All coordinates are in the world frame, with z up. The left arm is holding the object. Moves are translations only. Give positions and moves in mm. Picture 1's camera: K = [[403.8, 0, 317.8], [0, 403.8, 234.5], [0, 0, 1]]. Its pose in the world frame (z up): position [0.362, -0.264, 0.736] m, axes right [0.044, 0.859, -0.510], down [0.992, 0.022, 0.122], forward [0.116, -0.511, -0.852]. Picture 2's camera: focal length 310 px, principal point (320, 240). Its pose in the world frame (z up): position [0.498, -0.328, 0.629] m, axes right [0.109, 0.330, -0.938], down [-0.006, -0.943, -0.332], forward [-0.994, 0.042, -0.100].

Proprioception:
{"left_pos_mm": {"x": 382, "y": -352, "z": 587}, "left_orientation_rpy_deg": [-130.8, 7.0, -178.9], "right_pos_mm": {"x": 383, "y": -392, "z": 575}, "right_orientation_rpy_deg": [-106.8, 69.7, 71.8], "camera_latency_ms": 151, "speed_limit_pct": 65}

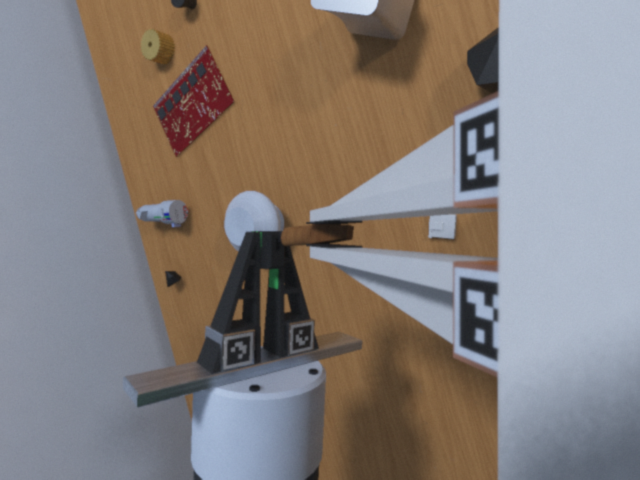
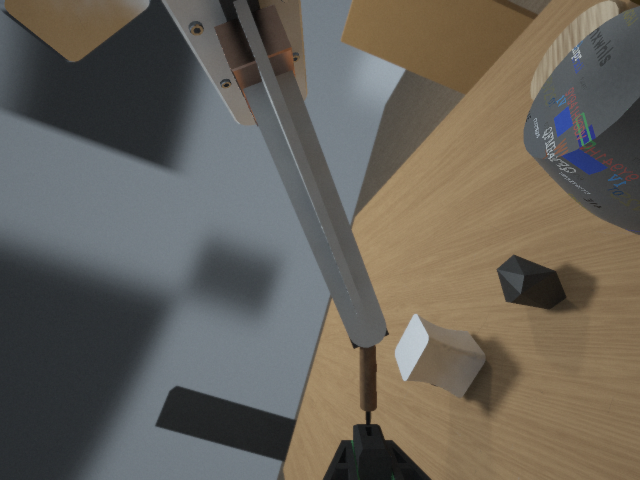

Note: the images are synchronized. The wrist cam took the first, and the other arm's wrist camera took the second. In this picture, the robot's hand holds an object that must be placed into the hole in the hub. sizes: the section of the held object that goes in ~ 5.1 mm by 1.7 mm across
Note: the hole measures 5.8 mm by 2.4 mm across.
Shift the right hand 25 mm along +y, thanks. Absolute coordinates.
{"x": 383, "y": -367, "z": 575}
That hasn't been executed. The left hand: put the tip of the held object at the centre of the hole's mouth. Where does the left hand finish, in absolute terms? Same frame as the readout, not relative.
{"x": 386, "y": -353, "z": 587}
